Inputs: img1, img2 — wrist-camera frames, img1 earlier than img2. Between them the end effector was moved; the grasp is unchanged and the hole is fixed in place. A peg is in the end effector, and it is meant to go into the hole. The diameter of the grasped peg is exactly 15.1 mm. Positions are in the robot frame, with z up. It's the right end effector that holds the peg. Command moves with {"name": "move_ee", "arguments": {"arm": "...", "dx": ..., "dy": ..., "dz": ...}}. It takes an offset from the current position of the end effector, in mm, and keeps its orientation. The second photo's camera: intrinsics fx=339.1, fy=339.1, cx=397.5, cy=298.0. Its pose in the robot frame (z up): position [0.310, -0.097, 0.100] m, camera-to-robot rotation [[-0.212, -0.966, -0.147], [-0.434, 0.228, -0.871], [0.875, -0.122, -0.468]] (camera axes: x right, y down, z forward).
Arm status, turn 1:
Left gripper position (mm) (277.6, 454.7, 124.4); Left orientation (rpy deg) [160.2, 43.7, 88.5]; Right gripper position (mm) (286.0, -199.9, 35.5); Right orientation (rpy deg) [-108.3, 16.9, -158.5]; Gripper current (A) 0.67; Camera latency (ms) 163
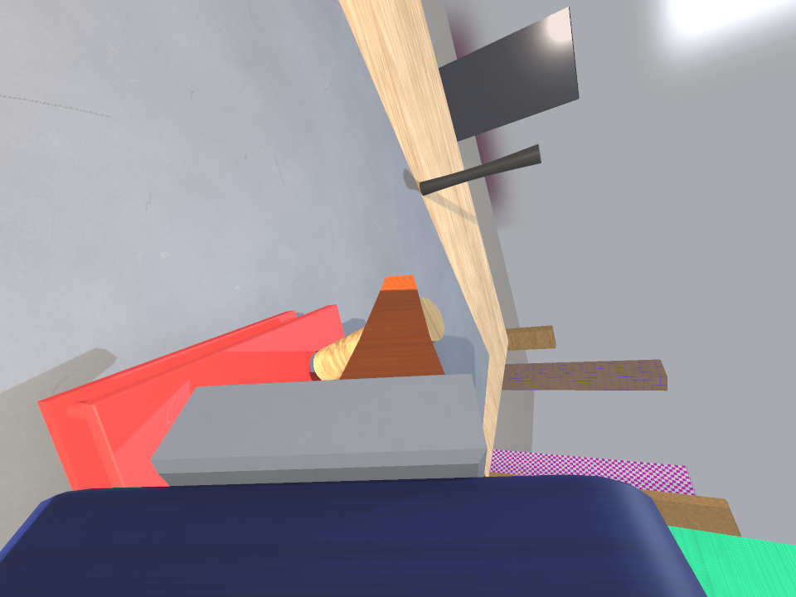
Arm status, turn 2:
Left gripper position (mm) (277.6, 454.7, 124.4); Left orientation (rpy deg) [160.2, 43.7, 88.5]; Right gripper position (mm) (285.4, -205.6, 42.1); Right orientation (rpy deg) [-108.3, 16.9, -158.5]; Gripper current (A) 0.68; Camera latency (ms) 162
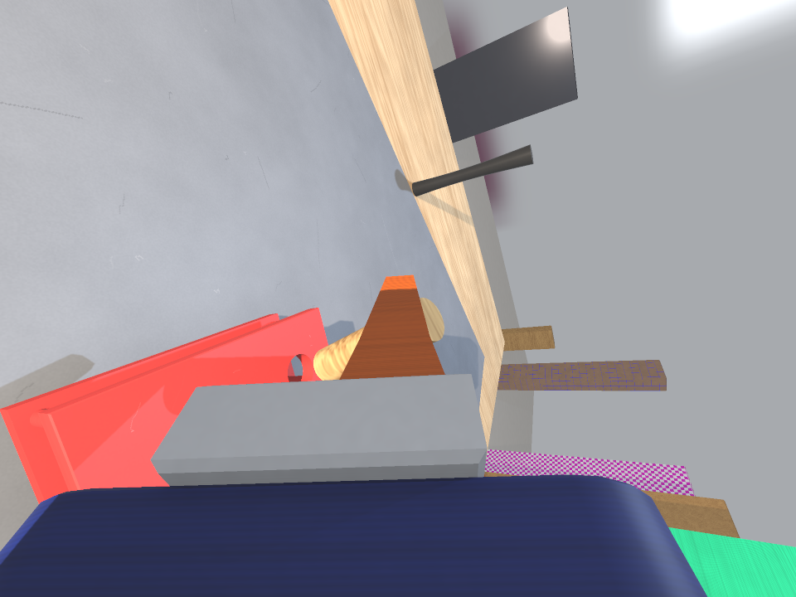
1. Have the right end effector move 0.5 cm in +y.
{"name": "move_ee", "arguments": {"arm": "right", "dx": 0.0, "dy": 5.0, "dz": 0.0}}
